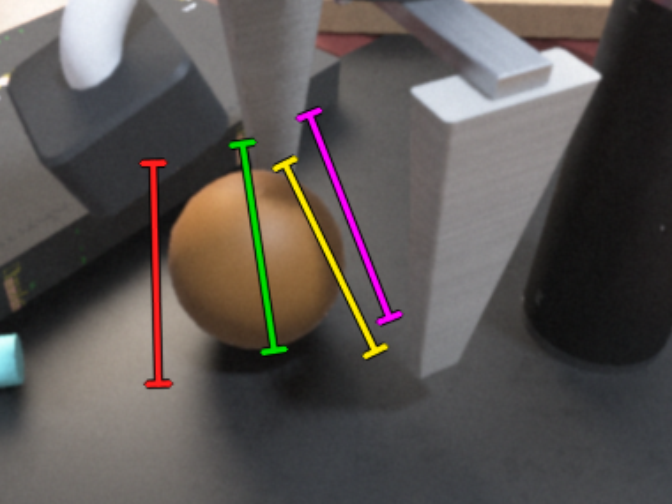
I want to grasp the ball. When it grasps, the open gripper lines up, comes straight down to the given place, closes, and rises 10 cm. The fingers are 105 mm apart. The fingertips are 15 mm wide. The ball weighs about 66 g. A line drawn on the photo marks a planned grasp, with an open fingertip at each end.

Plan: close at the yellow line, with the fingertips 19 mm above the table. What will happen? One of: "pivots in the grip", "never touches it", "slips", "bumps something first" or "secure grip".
slips
